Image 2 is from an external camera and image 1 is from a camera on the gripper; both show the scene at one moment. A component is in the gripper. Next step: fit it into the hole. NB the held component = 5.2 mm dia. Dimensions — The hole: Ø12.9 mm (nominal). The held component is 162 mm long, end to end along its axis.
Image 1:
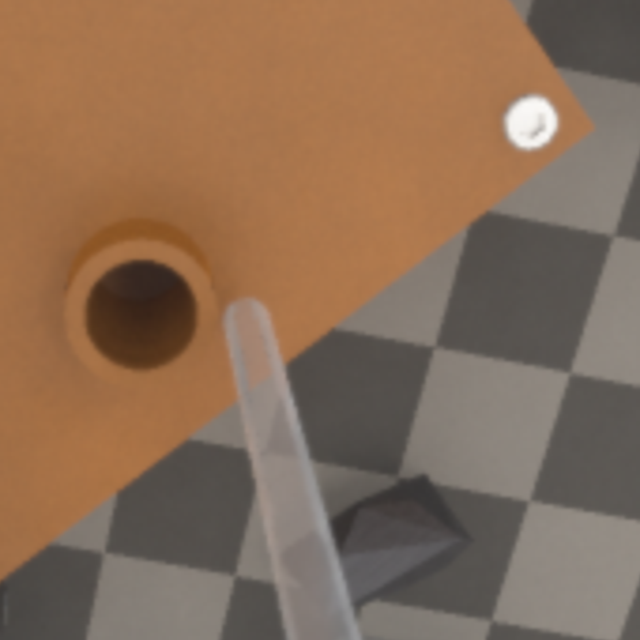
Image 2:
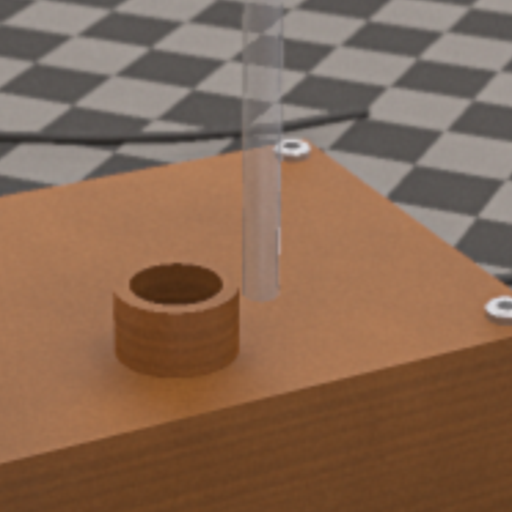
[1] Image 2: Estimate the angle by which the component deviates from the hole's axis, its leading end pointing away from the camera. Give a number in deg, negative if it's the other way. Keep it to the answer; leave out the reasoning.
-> 0
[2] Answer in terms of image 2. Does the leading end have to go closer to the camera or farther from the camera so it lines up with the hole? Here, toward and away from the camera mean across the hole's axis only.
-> farther
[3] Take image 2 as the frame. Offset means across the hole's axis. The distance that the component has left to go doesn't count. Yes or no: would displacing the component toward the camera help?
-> No
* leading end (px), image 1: [246, 320]
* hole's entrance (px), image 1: [141, 315]
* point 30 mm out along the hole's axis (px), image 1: [145, 401]
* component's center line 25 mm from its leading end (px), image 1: [263, 392]
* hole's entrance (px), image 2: [176, 284]
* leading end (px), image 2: [260, 293]
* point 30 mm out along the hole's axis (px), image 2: [173, 78]
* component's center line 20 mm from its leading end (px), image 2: [261, 158]
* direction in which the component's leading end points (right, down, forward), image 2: [-0.03, 0.87, 0.49]
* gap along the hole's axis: 0.2 mm
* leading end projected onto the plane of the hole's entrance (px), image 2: [260, 294]
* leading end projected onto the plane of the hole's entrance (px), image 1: [246, 319]
